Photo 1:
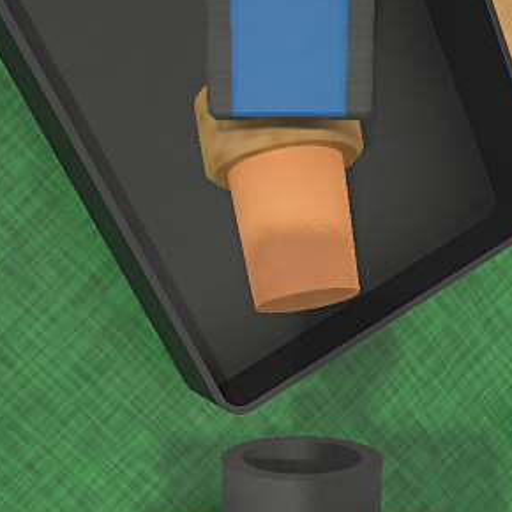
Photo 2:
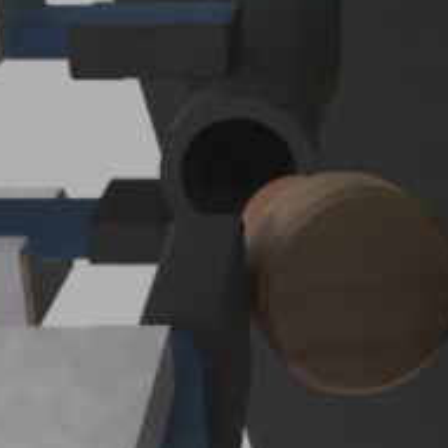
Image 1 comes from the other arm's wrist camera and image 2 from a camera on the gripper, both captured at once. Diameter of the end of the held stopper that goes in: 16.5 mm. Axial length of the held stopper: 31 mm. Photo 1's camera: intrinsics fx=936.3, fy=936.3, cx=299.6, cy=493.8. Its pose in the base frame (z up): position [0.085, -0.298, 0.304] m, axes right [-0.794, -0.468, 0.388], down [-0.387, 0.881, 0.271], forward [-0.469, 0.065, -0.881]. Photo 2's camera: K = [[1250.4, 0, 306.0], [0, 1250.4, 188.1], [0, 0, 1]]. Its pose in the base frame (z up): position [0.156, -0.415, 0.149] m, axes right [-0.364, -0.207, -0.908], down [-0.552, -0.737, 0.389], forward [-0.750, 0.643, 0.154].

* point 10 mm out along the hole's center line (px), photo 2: [232, 199]
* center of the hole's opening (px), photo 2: [238, 174]
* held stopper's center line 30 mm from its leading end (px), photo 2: [363, 292]
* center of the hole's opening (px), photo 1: [302, 456]
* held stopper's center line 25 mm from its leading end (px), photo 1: [278, 128]
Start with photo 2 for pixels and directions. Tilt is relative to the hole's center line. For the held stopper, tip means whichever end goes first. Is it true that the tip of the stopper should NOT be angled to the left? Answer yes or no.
yes
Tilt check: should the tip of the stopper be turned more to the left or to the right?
right
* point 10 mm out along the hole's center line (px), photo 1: [302, 387]
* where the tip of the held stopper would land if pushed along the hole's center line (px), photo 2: [301, 176]
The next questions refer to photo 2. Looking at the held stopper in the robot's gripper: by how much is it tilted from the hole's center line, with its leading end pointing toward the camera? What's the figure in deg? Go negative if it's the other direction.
-13
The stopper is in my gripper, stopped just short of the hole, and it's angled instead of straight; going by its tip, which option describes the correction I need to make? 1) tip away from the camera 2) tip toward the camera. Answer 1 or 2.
2
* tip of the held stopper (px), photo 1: [307, 300]
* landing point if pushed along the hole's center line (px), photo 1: [306, 440]
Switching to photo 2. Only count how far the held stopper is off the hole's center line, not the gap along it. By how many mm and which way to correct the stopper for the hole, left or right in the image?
9.1 mm left
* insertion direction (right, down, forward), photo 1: [-0.01, 0.95, 0.31]
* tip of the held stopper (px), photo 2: [296, 233]
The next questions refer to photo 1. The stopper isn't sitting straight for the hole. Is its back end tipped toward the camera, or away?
Away
